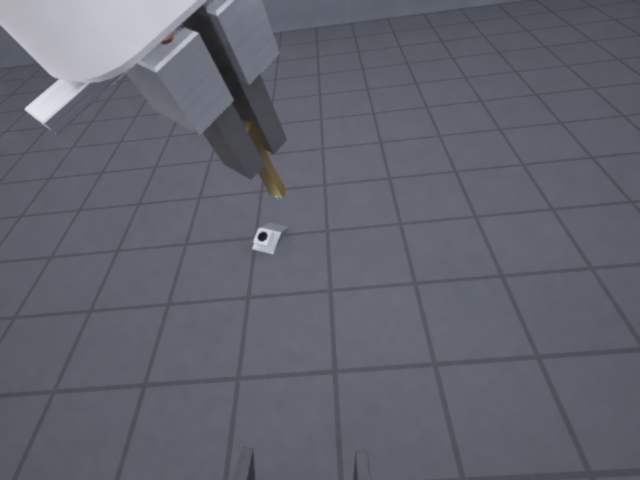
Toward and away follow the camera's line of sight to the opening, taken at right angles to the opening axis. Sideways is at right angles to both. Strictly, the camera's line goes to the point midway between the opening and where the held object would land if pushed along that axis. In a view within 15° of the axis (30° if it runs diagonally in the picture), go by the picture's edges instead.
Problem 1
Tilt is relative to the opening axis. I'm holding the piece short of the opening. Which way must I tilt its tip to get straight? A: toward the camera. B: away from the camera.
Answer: B

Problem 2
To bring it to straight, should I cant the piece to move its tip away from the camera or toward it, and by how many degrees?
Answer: Tip away from the camera, 2.4°

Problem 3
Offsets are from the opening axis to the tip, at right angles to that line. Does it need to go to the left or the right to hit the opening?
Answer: left

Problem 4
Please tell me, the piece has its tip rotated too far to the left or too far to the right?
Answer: Too far to the left.

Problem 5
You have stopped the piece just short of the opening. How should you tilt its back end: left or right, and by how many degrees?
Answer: Left, 4.3°

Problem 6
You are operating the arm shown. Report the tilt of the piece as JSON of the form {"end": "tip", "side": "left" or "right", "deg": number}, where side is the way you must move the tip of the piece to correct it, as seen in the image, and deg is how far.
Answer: {"end": "tip", "side": "right", "deg": 4.3}

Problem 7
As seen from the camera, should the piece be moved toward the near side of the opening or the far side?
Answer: near

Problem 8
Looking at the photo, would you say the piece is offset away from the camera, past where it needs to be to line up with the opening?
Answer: Yes
